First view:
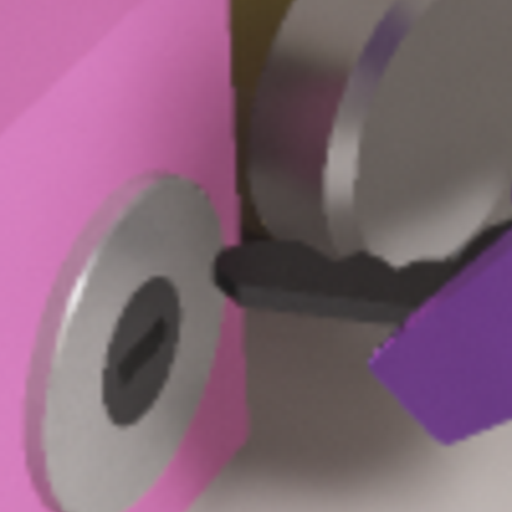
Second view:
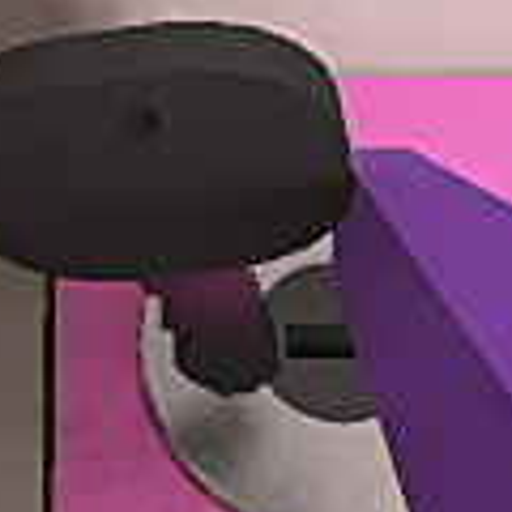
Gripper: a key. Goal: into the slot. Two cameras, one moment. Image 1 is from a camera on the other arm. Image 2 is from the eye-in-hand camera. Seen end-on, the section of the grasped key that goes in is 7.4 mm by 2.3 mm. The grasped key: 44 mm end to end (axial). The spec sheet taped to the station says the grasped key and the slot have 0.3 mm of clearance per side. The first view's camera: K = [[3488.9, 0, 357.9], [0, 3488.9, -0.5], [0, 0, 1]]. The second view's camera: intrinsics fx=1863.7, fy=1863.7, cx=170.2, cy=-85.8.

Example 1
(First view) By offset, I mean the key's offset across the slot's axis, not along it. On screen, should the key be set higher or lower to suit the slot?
lower
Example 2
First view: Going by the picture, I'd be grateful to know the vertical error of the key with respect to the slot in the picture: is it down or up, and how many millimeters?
Up, 8.8 mm
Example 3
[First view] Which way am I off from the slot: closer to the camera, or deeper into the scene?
Deeper into the scene.
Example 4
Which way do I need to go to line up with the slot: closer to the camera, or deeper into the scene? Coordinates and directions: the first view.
Closer to the camera.
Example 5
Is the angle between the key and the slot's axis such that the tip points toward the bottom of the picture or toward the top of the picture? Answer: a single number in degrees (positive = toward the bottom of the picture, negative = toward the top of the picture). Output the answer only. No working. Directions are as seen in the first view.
+9
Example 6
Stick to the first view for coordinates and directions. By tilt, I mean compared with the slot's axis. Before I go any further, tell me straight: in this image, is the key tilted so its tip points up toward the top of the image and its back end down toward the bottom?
No
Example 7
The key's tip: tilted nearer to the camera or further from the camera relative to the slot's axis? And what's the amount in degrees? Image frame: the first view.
nearer, 11°
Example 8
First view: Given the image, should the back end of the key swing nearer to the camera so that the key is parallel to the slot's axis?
yes
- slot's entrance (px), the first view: [141, 351]
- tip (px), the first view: [216, 266]
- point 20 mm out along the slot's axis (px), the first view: [348, 413]
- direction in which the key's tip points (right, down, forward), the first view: [-0.97, -0.10, 0.20]
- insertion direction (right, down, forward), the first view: [-0.89, -0.22, 0.40]
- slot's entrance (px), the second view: [337, 340]
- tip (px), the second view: [236, 380]
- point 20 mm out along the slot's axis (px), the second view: [371, 213]
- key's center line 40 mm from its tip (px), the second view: [124, 96]
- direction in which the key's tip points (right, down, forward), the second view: [0.19, 0.60, 0.78]
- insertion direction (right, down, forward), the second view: [-0.05, 0.62, 0.79]
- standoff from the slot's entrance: 3.0 mm
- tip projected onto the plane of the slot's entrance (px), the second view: [233, 397]
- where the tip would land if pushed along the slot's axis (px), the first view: [186, 258]
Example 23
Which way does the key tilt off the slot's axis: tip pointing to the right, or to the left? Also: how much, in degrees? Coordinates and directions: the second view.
right, 13°
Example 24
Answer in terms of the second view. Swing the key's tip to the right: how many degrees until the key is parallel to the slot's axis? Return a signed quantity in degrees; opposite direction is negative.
-13
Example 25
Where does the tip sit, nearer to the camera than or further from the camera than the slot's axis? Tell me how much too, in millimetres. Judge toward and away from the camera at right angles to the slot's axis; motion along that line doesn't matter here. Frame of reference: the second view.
nearer, 6.6 mm
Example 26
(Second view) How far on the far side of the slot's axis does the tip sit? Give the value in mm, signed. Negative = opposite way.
-6.6
